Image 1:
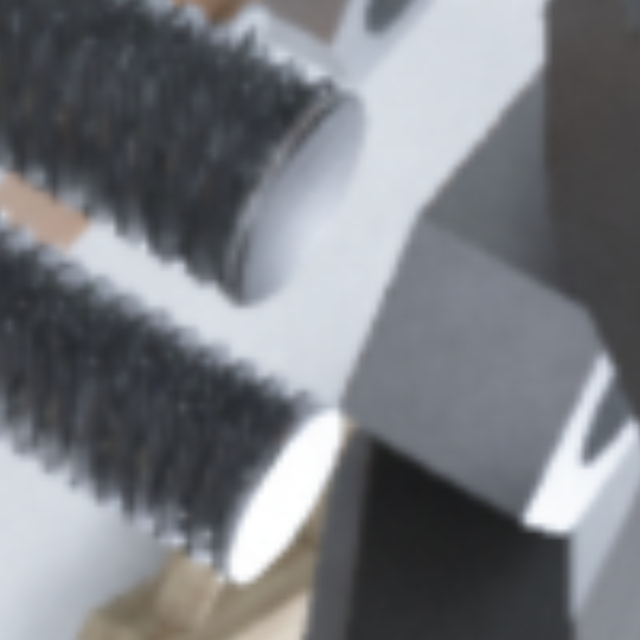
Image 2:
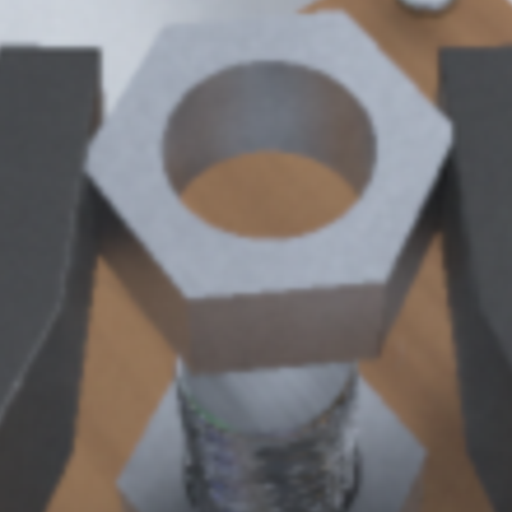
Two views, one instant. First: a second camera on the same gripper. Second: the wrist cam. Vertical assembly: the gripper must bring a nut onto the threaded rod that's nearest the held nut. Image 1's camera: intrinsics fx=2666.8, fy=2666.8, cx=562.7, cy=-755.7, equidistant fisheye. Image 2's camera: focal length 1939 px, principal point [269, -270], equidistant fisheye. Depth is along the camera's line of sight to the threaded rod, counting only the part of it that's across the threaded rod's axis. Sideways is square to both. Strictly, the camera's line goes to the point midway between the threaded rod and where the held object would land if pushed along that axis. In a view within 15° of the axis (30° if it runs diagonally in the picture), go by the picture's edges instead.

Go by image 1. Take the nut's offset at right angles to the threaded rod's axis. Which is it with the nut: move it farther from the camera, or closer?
Move it closer to the camera, 4.9 mm.

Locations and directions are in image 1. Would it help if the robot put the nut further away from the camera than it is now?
No

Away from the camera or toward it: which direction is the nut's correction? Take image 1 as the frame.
Toward the camera.

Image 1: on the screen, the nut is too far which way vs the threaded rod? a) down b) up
b

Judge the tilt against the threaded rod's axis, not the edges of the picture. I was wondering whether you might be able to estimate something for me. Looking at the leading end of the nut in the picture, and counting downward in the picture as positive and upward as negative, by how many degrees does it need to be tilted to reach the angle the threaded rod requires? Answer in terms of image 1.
+2°

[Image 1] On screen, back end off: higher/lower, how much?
Lower, 2°
